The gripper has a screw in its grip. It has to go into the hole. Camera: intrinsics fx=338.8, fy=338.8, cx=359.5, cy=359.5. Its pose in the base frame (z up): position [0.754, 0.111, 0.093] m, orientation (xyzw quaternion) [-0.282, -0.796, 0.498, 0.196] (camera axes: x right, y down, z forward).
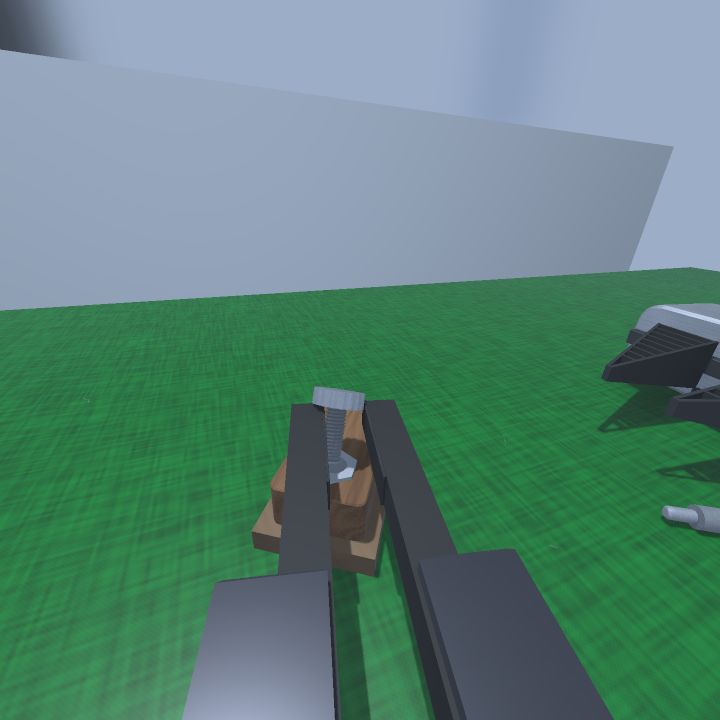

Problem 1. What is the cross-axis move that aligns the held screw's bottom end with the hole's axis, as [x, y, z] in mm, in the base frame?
[-2.8, -0.3, 0.0]
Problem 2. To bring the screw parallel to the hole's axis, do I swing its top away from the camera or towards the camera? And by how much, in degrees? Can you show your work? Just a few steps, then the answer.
If it were straight, the screw would be seen about 48° from end-on
It's seen about 76° from end-on
Its top leans 76 - 48 = 28° away from the camera, so its leading end points towards the camera
Answer: 28 degrees towards
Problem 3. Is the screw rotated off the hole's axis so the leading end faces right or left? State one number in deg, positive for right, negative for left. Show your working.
Leading end at [329, 460]
20 mm back along its center line: [337, 406]
If it were straight, that would be at [328, 415]
The difference has a component of 8.8 px right
At about 2.8 px/mm, that's 8.8 / 2.8 = 3.1 mm
Its top leans asin(3.1 / 20) = 9° that way, so its leading end points left
Answer: -9
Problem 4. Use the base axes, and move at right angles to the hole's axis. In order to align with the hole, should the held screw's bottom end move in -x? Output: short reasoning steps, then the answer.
Move right ≈ 2.2 mm, along [-0.81, 0.58, 0.00]
Move away from the camera ≈ 1.9 mm, along [-0.58, -0.81, 0.00]
x: 2.2 × -0.81 + 1.9 × -0.58 = -2.9 mm
Answer: yes
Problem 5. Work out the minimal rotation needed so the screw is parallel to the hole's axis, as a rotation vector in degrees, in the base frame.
[-17, 24, 0]
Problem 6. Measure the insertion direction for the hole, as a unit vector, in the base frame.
[0.00, 0.00, -1.00]
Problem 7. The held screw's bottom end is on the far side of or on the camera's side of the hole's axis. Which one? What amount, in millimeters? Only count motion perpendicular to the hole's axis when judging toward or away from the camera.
1.9 mm to the camera's side
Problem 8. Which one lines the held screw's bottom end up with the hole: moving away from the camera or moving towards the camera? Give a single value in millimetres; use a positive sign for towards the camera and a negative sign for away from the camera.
-1.9
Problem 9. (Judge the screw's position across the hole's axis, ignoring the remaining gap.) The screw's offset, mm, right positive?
-2.2 mm
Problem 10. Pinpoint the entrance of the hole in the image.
[335, 464]
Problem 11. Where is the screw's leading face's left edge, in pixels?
[319, 459]
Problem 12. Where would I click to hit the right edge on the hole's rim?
[346, 464]
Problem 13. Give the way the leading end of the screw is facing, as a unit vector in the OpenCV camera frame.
[-0.15, 0.99, -0.05]
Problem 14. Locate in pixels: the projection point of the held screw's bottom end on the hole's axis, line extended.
[335, 457]
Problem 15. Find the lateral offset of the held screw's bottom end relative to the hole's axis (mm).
2.8
